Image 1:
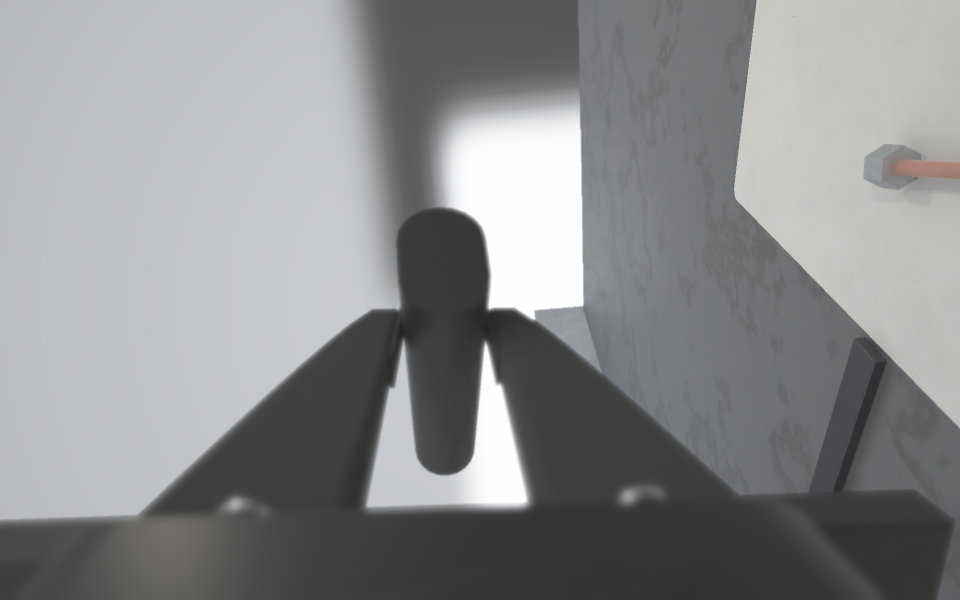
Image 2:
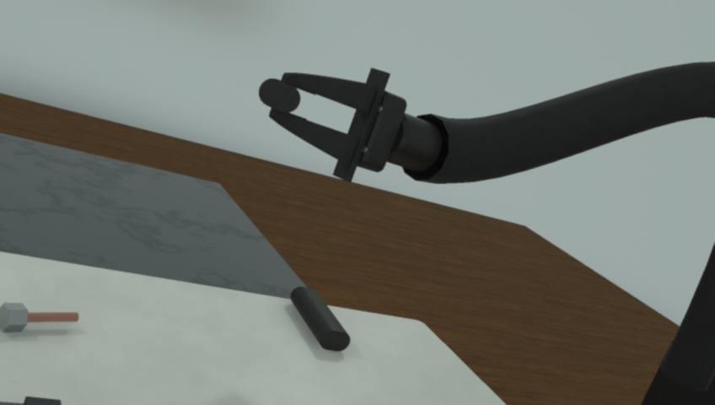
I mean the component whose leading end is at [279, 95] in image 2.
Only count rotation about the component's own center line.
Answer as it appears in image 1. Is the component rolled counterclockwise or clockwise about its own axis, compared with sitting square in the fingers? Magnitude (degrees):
Counterclockwise, 3 degrees
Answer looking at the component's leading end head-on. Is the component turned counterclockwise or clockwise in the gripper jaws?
Clockwise
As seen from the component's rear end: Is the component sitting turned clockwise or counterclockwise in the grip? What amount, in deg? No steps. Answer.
Counterclockwise, 3 degrees
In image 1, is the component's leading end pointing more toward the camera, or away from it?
Away
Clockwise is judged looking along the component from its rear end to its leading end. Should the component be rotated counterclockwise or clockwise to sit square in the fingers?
Clockwise
